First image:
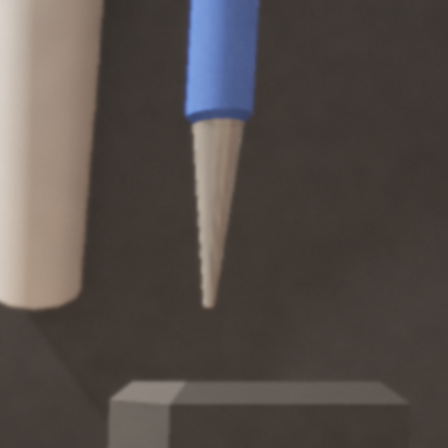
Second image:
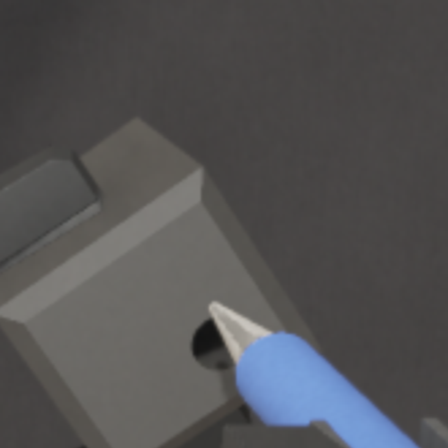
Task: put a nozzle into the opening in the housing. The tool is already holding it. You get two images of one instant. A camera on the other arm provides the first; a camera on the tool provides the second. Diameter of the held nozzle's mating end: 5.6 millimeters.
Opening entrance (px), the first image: (267, 381)
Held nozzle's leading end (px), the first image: (209, 307)
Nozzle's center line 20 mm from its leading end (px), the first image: (217, 136)
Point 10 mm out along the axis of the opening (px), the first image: (271, 297)
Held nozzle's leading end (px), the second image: (214, 307)
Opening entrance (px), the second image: (219, 343)
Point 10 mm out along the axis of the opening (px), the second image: (243, 369)
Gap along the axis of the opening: 8.9 mm
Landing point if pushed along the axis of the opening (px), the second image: (194, 286)
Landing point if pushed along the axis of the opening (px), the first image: (206, 381)
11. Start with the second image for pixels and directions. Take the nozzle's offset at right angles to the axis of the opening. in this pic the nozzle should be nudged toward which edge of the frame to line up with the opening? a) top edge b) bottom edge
b
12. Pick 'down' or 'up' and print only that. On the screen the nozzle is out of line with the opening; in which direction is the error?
up
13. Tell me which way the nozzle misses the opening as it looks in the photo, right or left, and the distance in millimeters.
Left, 3.3 millimeters
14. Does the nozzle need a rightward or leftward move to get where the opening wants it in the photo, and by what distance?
Rightward, 3.3 mm
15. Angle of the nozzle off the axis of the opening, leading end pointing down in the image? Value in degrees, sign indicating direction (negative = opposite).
-1
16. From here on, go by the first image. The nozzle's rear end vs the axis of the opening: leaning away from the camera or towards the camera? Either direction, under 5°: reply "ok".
ok
